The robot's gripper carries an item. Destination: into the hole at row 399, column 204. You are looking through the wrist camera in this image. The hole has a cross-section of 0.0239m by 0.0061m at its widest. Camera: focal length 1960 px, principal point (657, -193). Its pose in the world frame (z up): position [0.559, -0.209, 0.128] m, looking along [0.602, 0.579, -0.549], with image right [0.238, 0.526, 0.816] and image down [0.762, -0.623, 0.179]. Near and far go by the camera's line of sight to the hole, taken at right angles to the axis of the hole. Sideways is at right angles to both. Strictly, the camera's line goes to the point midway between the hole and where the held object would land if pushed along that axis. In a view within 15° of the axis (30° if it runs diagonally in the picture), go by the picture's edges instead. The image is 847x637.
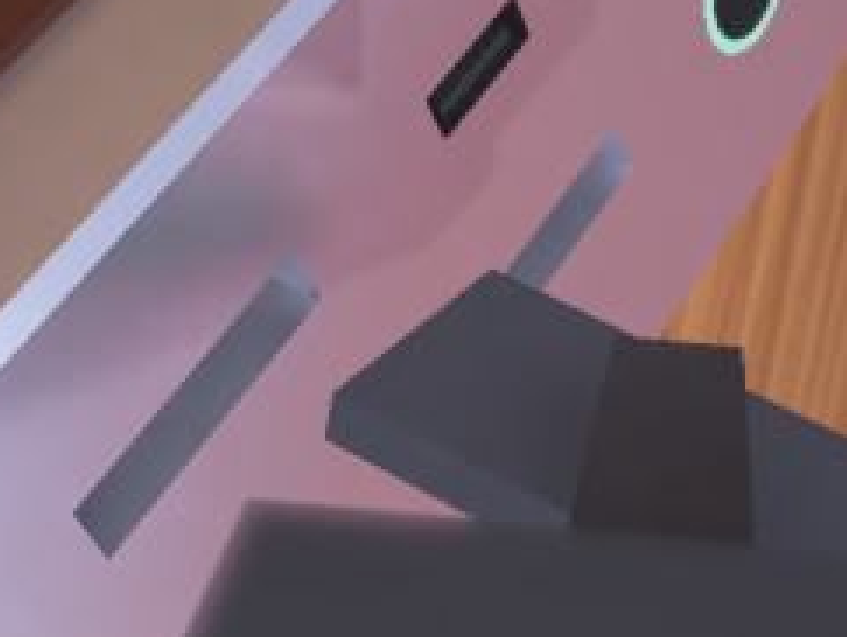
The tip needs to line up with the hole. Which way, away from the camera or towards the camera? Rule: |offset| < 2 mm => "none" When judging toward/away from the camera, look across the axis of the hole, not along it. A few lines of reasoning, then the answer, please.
Tip at (412, 347), hole at (204, 399)
Gap along the axis ≈ 11.4 mm
Pushed straight in, it lands at (301, 298)
Its miss has a component of 41.6 px away from the camera
Scale that way ≈ 8.47 px/mm
Offset = 41.6 / 8.47 = 4.9 mm
Answer: towards
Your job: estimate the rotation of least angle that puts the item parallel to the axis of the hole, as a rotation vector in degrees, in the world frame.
[3, -14, 0]
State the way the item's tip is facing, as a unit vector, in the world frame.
[-0.24, -0.06, -0.97]
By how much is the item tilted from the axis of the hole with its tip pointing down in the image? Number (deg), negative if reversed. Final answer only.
-2
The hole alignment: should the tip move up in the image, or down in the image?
down
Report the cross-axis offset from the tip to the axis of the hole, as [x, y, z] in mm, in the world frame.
[-1.1, -10.6, 0.0]
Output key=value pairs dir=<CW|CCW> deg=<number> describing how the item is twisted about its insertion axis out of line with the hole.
dir=CW deg=31
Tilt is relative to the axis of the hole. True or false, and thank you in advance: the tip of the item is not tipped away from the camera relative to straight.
True
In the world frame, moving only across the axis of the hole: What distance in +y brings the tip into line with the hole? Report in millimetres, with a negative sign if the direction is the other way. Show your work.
Move down in the image ≈ 9.4 mm, along [0.37, -0.93, 0.00]
Move away from the camera ≈ -4.9 mm, along [0.93, 0.37, 0.00]
y: 9.4 × -0.93 + -4.9 × 0.37 = -10.6 mm
Answer: -10.6
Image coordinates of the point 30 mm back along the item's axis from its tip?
(780, 531)
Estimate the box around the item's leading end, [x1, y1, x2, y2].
[322, 267, 490, 437]
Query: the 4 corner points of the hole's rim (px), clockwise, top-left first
(293, 250), (321, 299), (108, 560), (72, 512)
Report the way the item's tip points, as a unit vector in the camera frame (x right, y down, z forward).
[-0.88, -0.32, 0.35]
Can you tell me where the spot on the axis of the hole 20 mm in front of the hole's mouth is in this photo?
(409, 501)
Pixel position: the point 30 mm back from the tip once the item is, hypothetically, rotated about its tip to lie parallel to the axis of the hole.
(757, 499)
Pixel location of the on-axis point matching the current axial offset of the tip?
(316, 455)
